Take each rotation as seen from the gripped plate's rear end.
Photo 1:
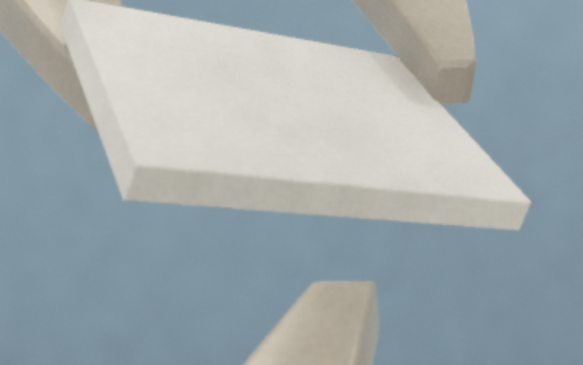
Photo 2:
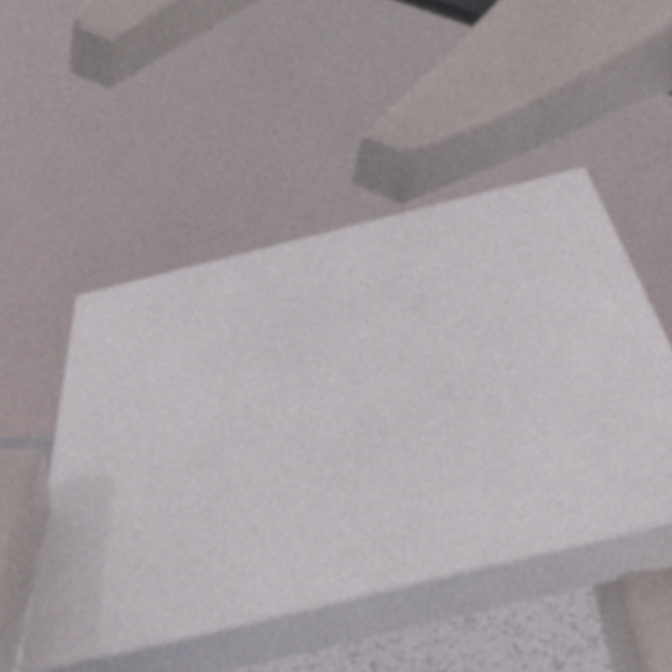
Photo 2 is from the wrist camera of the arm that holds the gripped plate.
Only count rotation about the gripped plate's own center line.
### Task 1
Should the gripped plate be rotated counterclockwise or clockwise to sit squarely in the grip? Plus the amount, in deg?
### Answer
14 degrees clockwise
